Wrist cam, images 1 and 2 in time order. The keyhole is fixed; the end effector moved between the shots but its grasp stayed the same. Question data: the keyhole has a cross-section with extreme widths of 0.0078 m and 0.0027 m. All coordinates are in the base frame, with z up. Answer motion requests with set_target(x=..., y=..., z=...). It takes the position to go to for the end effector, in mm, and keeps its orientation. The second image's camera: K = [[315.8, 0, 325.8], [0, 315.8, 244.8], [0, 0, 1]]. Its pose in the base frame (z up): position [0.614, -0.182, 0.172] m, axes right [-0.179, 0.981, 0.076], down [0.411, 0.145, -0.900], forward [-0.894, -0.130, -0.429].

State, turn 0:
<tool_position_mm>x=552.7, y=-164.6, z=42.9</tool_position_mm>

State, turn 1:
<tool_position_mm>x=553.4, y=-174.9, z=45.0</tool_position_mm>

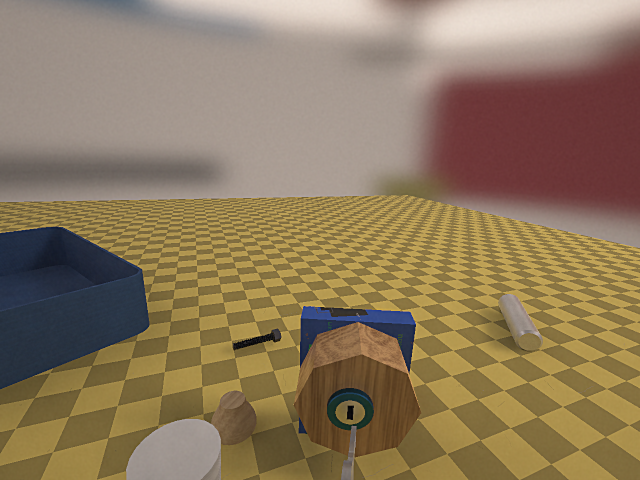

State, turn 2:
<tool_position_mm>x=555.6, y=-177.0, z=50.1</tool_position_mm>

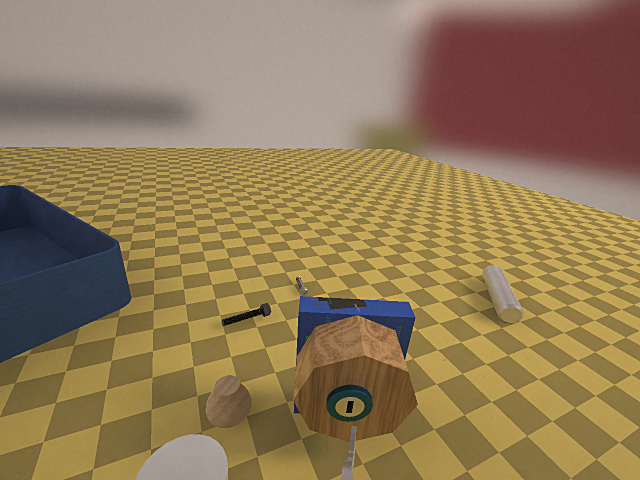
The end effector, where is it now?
x=555.6, y=-177.0, z=50.1
